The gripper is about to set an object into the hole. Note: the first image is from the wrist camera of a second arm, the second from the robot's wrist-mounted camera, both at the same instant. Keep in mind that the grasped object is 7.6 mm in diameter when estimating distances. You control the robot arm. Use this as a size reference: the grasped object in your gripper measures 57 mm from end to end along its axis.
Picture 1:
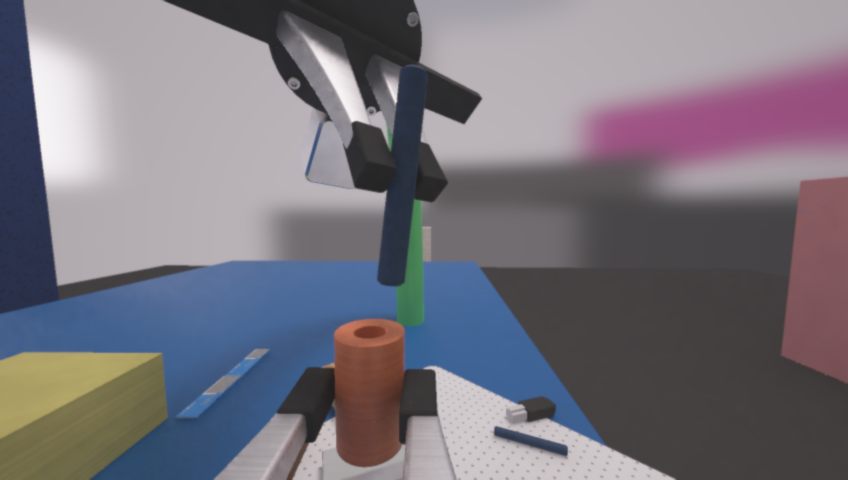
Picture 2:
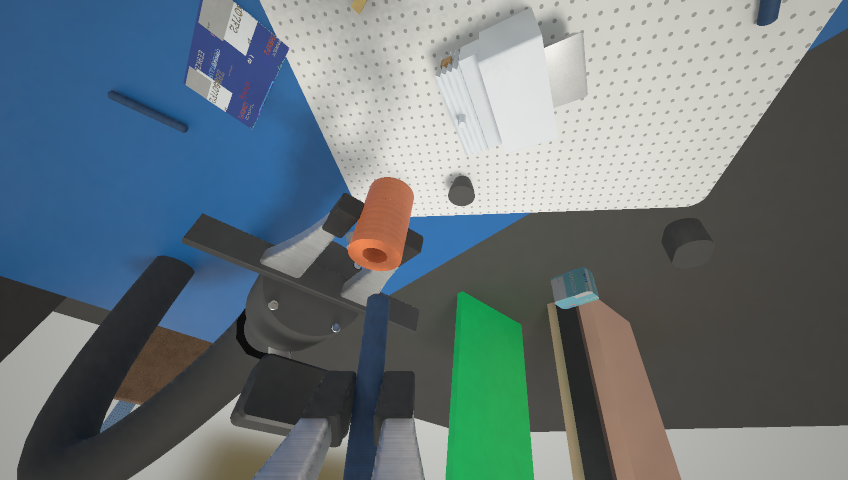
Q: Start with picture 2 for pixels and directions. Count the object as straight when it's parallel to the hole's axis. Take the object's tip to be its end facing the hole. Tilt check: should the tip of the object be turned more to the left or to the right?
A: right
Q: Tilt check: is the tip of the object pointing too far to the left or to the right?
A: left
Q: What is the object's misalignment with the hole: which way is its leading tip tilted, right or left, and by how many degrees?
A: Left, 7 degrees
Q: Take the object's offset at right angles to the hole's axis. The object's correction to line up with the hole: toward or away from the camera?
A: Toward
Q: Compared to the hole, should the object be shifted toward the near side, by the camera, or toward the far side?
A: Toward the near side, 3.1 mm.
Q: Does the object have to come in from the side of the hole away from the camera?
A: Yes
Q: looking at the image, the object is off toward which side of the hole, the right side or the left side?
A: the right side
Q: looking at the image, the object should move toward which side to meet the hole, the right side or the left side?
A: the left side
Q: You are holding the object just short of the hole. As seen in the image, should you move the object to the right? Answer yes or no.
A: No
